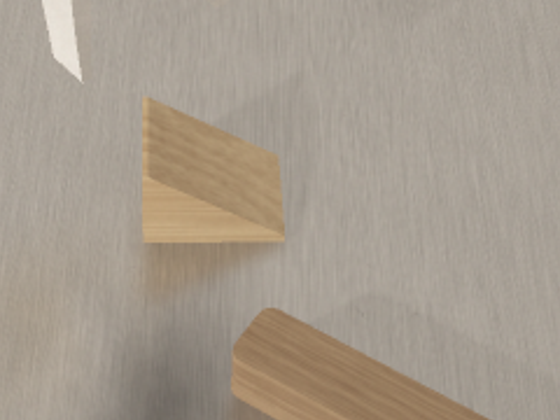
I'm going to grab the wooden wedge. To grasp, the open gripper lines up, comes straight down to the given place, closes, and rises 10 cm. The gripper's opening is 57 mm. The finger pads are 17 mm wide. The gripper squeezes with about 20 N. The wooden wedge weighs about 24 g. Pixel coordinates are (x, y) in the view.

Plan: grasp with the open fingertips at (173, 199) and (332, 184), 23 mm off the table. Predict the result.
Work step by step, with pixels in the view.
Way in: a finger hits the wooden wedge at (162, 171).
Answer: A finger hits the wooden wedge on the way in.
